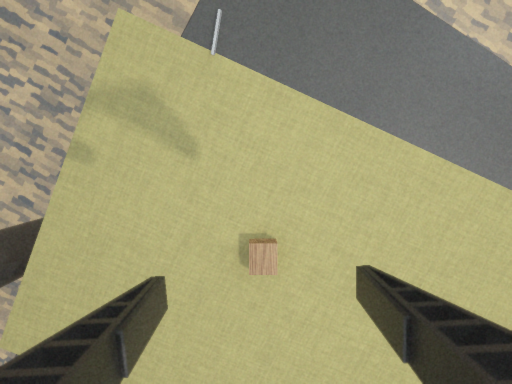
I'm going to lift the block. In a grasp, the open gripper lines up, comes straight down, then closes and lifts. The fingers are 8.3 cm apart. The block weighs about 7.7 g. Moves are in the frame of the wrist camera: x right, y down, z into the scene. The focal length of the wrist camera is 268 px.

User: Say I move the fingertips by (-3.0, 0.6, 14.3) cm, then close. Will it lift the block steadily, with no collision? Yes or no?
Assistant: No
